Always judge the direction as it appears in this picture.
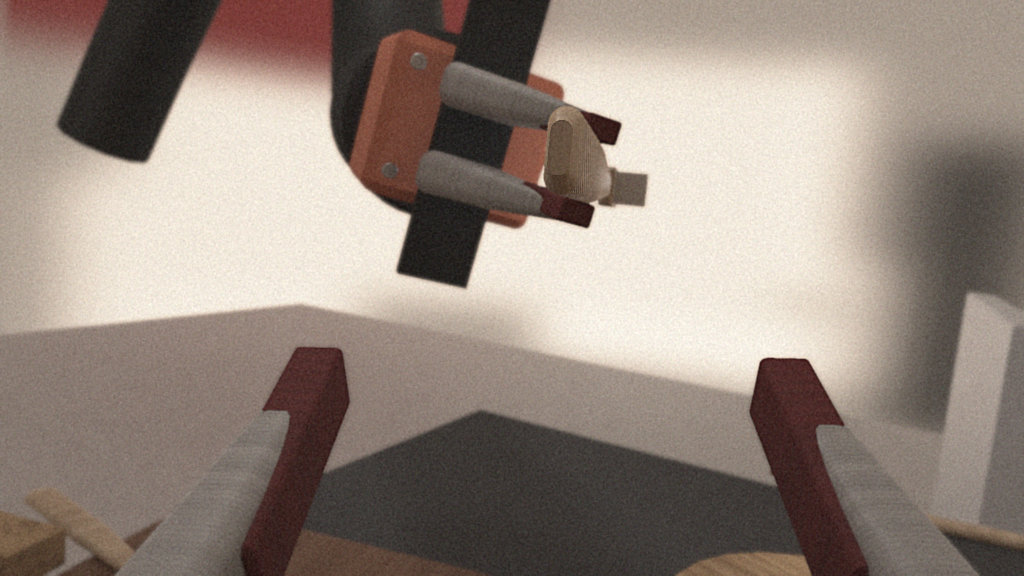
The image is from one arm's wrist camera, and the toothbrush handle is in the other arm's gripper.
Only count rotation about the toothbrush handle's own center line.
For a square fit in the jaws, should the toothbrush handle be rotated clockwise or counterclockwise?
clockwise

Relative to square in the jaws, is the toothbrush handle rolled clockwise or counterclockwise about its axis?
counterclockwise
